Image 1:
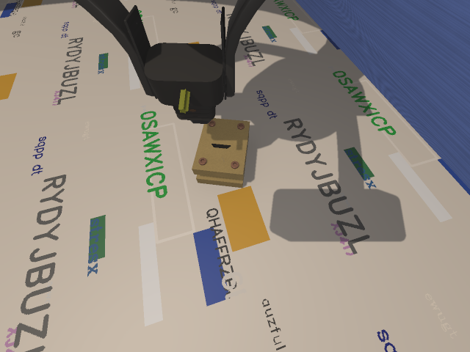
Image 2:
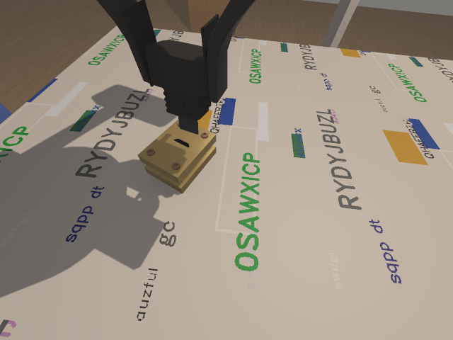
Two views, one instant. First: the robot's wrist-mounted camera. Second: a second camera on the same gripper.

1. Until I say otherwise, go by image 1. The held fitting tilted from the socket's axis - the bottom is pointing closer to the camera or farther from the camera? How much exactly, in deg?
Farther, 9°
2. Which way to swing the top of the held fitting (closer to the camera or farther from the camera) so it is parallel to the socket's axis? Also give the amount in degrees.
Farther, 9°
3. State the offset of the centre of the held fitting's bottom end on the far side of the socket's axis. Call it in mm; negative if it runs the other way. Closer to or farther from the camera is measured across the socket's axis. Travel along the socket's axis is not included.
+6
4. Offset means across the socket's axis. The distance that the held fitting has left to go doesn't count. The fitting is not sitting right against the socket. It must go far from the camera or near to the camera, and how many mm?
Near to the camera, by 6 mm.
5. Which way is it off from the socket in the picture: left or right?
Left
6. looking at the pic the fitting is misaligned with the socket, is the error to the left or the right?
to the left
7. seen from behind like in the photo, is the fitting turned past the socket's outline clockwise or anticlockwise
anticlockwise
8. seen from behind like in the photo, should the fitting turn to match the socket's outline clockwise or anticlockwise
clockwise
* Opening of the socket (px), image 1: [220, 146]
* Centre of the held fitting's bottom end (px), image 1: [200, 122]
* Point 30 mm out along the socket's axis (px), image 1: [215, 110]
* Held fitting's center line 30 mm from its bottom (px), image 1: [189, 80]
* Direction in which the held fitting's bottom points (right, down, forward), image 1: [-0.03, 0.33, 0.94]
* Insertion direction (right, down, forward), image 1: [0.01, 0.47, 0.88]
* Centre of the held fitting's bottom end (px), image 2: [189, 130]
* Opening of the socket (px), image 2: [182, 142]
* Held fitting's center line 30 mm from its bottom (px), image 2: [185, 73]
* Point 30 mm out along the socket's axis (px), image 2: [173, 103]
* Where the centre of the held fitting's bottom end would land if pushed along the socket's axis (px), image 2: [193, 151]
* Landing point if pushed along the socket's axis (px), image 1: [205, 141]
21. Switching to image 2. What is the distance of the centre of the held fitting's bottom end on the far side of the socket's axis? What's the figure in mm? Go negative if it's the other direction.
-9
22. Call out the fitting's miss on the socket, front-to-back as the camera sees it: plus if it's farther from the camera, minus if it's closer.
-9 mm
